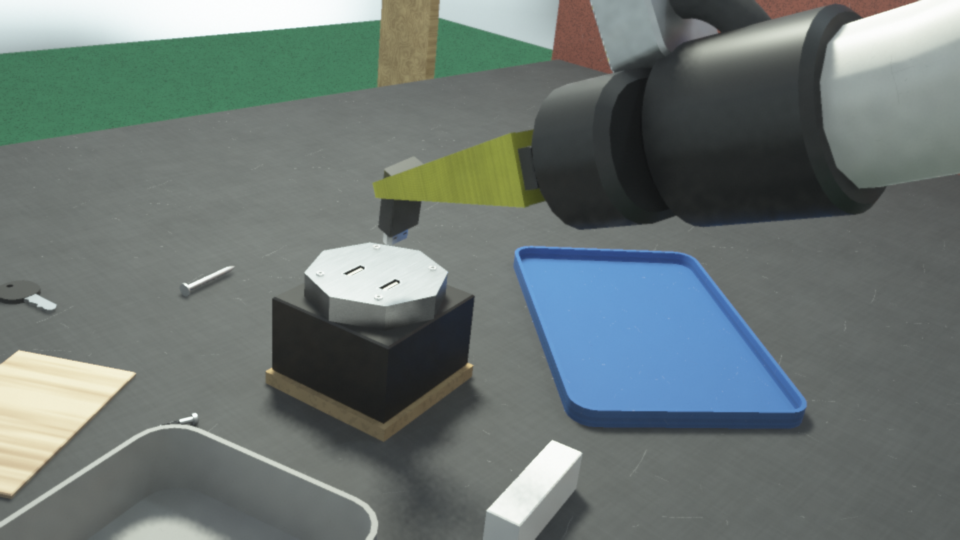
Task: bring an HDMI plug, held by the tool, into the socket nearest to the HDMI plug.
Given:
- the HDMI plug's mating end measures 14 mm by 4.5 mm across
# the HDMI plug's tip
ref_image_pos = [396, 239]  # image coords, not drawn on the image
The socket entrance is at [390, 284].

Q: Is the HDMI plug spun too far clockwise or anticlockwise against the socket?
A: clockwise
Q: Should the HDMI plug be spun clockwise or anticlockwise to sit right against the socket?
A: anticlockwise
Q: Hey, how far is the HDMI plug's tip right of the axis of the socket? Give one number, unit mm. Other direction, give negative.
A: 1.6
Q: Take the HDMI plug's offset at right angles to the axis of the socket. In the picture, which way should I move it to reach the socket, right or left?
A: left
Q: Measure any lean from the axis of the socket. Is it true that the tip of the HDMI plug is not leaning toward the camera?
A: Yes
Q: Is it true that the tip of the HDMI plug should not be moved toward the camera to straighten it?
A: No
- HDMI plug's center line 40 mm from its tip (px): [404, 177]
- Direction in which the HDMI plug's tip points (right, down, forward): [-0.15, 0.70, 0.70]
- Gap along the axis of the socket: 27.1 mm
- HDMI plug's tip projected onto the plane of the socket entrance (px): [393, 287]
